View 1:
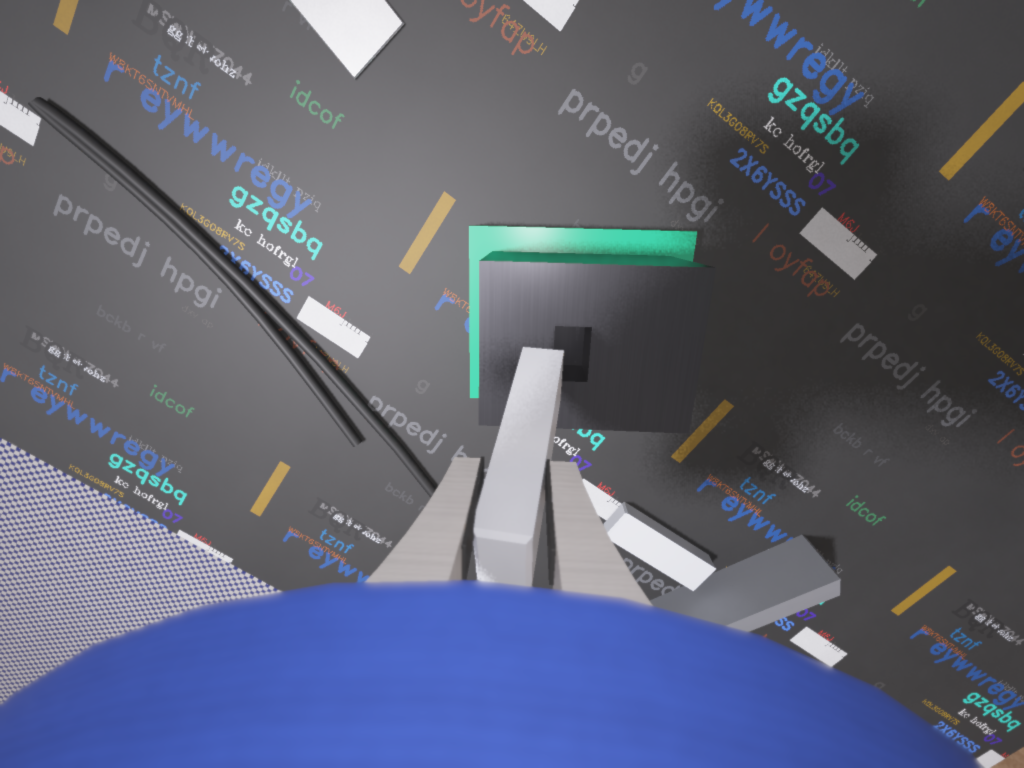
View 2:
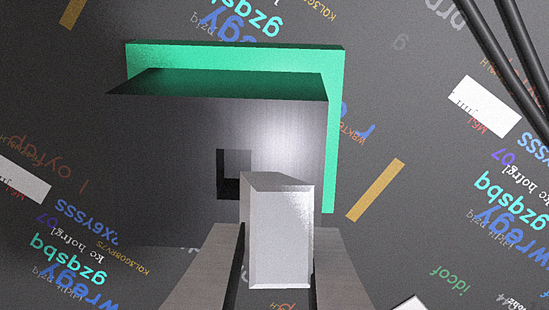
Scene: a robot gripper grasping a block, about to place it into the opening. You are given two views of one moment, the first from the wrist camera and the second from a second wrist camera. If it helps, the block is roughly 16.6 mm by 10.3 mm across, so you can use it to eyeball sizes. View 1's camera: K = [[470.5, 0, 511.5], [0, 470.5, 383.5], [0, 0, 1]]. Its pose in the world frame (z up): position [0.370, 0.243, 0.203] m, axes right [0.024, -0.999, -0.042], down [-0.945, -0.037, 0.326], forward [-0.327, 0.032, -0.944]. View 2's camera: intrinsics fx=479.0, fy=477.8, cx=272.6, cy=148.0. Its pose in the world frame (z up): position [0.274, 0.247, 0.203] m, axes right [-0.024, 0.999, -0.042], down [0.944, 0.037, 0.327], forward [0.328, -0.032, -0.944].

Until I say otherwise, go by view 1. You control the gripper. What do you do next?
Tilt the block's back end 12° right and 18° closer to the camera, pivoting on its tip. Shift the block 8.9 mm right and 1.9 mm farther from the camera. Then slide it straight in.

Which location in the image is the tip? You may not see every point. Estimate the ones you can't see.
(542, 372)

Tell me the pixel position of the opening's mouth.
(571, 354)

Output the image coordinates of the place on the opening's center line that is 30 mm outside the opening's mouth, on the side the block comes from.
(581, 387)

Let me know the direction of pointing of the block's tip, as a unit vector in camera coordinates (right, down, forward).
[0.18, -0.62, 0.77]

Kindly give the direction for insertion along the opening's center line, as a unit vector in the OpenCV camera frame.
[0.04, -0.33, 0.94]

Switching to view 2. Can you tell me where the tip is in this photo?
(258, 201)

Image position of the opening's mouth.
(233, 175)

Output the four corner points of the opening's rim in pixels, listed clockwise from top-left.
(215, 148), (251, 149), (250, 200), (216, 199)

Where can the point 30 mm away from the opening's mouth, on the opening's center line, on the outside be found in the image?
(219, 220)

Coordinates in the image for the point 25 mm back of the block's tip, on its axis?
(266, 212)

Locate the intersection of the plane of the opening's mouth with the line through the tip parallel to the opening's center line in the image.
(262, 175)

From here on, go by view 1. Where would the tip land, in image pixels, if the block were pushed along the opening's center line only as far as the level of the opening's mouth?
(541, 354)

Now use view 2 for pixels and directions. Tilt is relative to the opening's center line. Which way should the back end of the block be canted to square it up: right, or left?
It should be canted left.

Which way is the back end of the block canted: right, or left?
It's canted right.
